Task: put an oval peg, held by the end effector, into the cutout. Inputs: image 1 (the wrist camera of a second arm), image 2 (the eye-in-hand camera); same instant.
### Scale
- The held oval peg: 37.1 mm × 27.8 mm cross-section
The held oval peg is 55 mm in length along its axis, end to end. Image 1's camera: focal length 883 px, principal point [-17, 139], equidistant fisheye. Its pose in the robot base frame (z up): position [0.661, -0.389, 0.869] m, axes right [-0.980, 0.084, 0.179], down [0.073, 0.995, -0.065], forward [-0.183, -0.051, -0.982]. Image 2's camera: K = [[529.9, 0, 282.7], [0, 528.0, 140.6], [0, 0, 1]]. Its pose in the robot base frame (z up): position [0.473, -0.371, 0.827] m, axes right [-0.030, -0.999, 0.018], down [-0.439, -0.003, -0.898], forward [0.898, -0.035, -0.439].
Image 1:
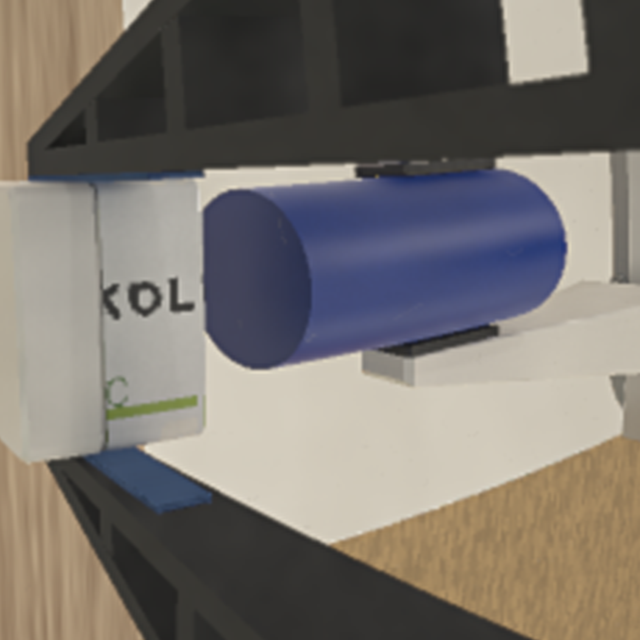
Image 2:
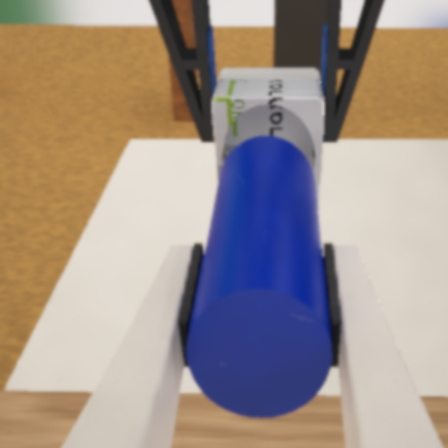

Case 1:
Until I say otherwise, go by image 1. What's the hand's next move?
It's lined up and straight, so slide it straight in.

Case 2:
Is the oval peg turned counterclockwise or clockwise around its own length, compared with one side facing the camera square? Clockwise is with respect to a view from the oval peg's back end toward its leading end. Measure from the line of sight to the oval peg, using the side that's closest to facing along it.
counterclockwise
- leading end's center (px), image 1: [242, 279]
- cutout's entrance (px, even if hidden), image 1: [136, 291]
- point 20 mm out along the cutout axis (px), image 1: [254, 277]
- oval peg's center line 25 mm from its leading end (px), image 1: [369, 262]
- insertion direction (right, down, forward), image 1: [-0.97, 0.04, -0.24]
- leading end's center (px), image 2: [267, 192]
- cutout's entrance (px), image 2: [268, 159]
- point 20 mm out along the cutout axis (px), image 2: [266, 197]
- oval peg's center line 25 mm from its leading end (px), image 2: [264, 252]
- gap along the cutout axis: 17.8 mm
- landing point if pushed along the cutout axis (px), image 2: [268, 159]
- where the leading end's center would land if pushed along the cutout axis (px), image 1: [137, 291]

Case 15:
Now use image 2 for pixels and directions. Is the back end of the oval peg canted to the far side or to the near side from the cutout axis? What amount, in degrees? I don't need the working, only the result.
0°
